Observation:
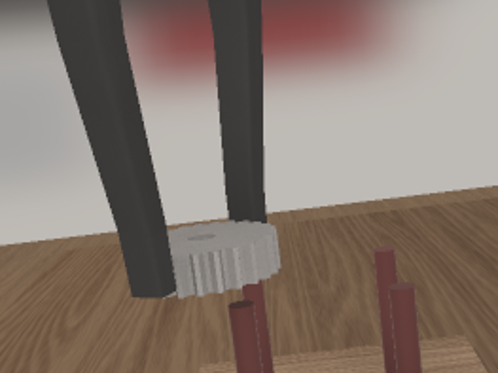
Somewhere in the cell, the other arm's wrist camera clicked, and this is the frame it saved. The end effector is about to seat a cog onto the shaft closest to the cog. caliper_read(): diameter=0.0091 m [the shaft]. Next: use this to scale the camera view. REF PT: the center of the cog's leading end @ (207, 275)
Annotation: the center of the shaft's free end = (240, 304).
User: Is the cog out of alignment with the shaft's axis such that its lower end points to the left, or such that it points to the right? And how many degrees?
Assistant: 0°
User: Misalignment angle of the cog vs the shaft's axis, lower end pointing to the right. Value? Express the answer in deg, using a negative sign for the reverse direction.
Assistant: 0
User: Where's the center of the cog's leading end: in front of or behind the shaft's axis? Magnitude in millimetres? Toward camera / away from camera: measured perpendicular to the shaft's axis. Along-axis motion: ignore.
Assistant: Can't tell exactly from this view: somewhere between 5.0 mm in front and 5.0 mm behind. A closer look or another angle would help.
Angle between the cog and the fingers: 0°
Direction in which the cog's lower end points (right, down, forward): [0.10, 0.97, 0.20]
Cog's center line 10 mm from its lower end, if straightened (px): (203, 247)
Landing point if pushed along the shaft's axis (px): (211, 306)
